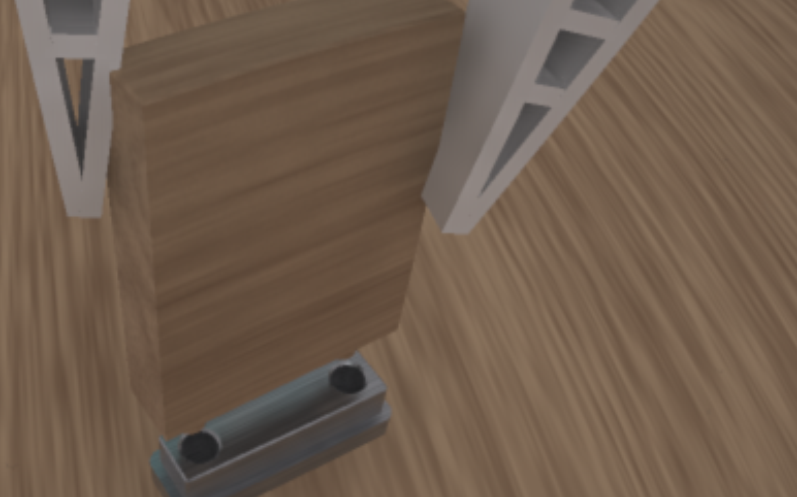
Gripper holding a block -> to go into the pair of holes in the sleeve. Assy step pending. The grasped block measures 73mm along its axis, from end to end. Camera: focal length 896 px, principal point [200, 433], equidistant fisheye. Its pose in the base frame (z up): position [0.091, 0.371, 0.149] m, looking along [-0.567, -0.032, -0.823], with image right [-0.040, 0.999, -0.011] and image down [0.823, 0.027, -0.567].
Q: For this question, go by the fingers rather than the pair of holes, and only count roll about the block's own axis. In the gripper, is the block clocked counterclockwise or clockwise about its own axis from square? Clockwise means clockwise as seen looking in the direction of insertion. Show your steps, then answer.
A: Across its tip, its midline runs from [174, 428] to [352, 343]
Square in the fingers, that would run from [161, 396] to [368, 372]
So it's rolled about 22° counterclockwise
Answer: Counterclockwise
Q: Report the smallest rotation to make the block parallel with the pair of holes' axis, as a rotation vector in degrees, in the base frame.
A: [0, 0, 0]
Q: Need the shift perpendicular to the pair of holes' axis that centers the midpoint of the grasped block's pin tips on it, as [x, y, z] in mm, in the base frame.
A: [1.1, 2.1, 0.0]
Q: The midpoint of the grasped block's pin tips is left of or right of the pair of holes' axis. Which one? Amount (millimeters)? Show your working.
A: Tip at [267, 384], pair of holes at [276, 410]
Gap along the axis ≈ 6.5 mm
Pushed straight in, it lands at [265, 405]
Its miss has a component of 11.6 px left
Scale that way ≈ 5.34 px/mm
Offset = 11.6 / 5.34 = 2.2 mm
Answer: Left, 2.2 mm
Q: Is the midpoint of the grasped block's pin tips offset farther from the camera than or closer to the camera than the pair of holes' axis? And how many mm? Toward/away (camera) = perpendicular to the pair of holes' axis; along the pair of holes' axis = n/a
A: Farther, 1.0 mm
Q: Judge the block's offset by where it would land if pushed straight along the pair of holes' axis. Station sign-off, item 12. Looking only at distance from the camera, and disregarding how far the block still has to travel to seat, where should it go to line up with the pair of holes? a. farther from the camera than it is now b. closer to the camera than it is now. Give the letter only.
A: b
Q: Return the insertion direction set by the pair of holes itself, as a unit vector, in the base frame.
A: [0.00, 0.00, -1.00]
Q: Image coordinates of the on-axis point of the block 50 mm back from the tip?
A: [283, 167]
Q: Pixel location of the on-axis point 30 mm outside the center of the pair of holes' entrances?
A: [287, 300]
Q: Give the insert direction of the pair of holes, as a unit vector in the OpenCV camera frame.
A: [0.01, 0.57, 0.82]
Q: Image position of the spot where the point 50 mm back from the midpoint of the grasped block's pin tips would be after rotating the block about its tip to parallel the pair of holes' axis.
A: [283, 167]
